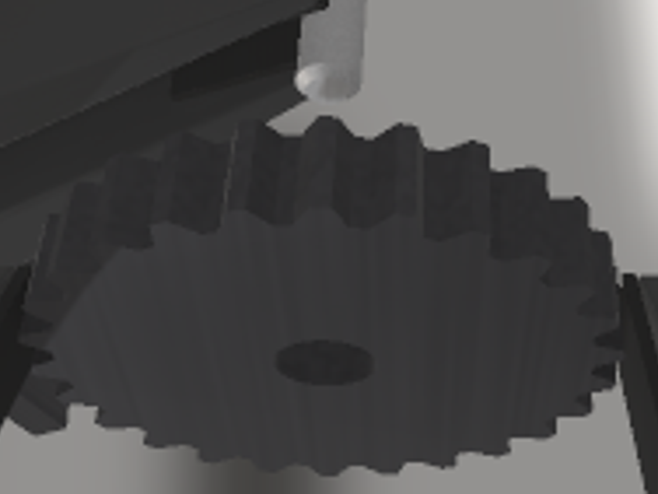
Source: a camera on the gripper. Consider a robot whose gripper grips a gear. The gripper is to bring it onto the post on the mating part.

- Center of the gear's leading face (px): [331, 278]
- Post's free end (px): [327, 91]
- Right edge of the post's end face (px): [350, 92]
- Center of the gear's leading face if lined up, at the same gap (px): [312, 273]
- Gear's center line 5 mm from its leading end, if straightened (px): [327, 330]
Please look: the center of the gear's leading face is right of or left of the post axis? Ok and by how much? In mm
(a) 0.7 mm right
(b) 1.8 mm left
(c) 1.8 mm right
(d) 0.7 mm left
c
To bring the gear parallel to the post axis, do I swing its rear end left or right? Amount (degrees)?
0.0°
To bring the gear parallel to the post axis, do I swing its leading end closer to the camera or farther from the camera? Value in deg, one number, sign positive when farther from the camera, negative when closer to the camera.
0.0
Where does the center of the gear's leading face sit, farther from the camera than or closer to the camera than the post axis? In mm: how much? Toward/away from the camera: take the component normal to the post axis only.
Farther, 0.8 mm
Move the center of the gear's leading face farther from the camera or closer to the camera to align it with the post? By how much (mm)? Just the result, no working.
Closer, 0.8 mm
